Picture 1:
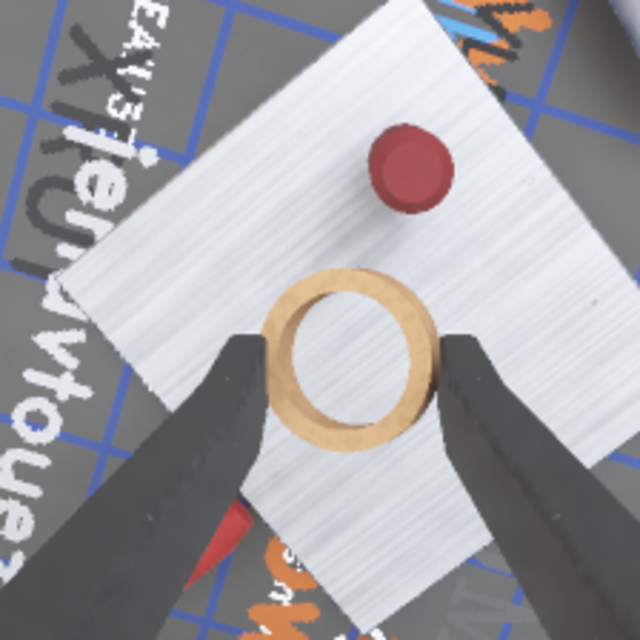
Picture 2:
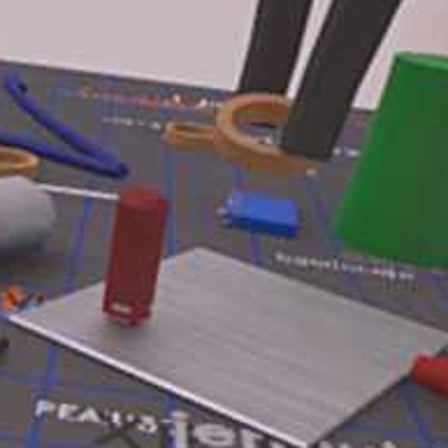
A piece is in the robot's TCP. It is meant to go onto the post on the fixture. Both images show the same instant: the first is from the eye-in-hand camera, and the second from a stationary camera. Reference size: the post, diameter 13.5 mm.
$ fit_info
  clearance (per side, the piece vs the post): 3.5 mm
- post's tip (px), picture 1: (412, 172)
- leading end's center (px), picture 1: (356, 357)
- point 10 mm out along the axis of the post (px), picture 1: (415, 176)
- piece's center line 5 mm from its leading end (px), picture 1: (345, 360)
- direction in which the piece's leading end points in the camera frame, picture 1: [0.32, -0.11, 0.94]
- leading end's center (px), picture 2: (267, 145)
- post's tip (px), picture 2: (144, 193)
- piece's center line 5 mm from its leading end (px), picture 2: (271, 128)
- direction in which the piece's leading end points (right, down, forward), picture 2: [-0.06, 0.74, 0.67]
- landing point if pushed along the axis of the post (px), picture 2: (254, 209)
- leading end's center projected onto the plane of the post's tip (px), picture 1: (355, 336)

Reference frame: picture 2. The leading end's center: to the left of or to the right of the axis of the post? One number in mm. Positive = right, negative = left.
+28

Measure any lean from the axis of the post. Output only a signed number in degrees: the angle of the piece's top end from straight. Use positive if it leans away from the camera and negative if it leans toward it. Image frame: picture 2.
-20

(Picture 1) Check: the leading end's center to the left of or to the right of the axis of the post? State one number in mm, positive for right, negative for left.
-9

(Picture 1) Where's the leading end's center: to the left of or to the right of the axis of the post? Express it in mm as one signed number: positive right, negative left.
-9

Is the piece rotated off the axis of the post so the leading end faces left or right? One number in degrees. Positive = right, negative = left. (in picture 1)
+19

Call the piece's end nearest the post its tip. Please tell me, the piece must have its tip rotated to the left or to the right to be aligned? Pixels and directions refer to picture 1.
To the left.
